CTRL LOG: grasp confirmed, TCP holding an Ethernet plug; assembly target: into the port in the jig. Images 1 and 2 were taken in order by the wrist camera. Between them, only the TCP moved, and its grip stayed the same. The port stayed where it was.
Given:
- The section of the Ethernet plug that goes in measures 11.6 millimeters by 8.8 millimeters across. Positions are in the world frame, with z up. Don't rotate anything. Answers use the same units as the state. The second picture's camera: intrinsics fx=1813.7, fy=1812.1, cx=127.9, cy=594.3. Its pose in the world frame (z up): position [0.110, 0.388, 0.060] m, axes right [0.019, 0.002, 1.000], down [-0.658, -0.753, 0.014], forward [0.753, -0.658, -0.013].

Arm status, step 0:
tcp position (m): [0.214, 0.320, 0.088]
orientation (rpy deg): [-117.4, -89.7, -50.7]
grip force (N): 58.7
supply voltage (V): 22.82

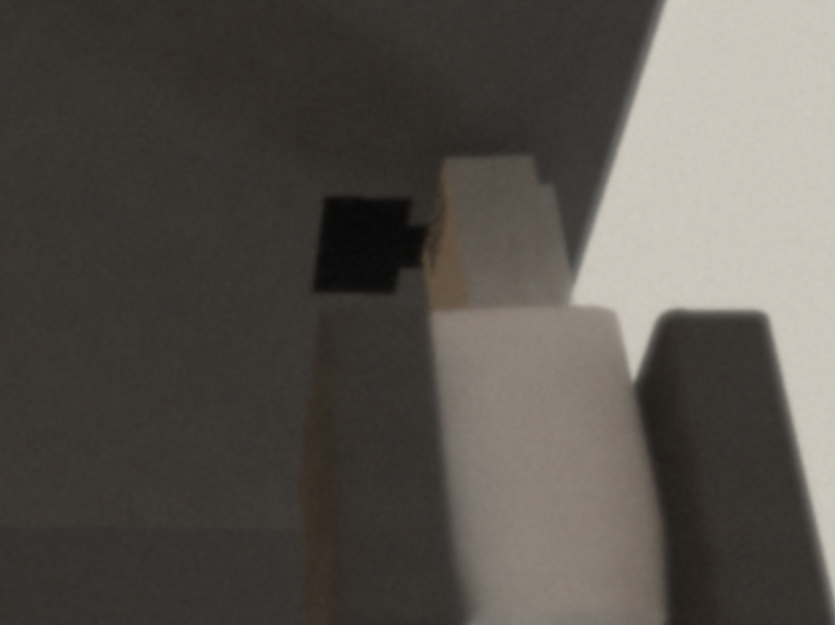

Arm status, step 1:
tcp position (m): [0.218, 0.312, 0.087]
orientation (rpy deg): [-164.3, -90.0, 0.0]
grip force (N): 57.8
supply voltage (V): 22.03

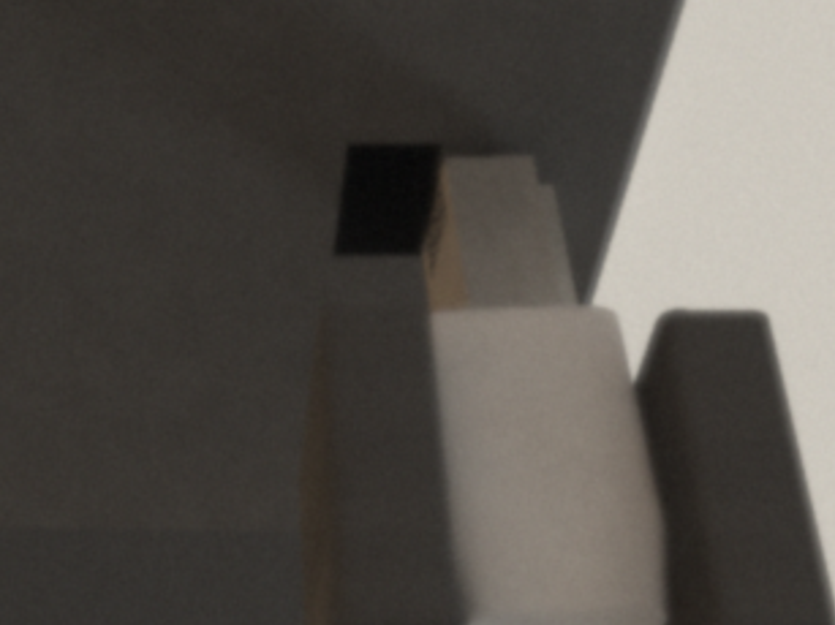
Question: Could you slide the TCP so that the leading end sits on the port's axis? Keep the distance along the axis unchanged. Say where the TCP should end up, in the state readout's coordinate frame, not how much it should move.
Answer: [0.218, 0.312, 0.080]
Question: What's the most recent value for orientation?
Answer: [-164.3, -90.0, 0.0]
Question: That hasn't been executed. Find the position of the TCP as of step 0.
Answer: [0.214, 0.320, 0.088]
